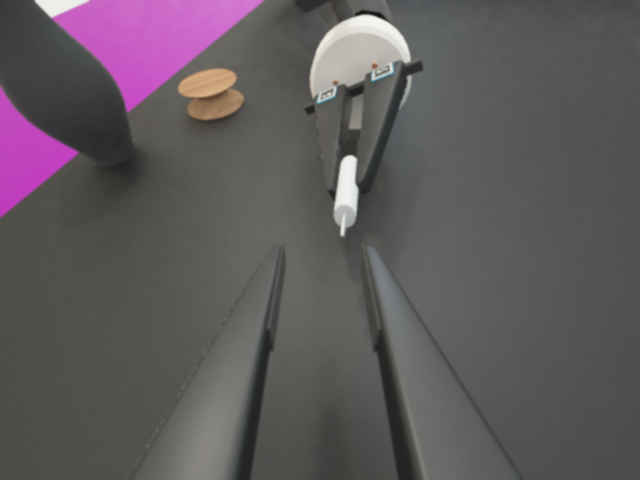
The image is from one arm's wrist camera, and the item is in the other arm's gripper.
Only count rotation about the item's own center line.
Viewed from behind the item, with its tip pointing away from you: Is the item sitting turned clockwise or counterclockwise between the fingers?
counterclockwise

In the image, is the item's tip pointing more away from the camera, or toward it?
toward
